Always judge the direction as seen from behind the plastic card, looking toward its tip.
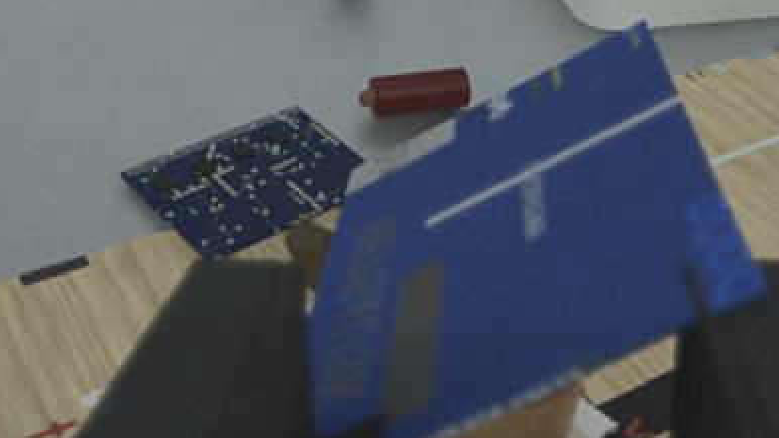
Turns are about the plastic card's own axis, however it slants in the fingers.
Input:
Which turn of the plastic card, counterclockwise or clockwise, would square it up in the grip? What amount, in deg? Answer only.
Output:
29° clockwise
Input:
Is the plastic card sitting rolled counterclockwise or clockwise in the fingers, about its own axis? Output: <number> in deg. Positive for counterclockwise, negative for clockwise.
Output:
+29
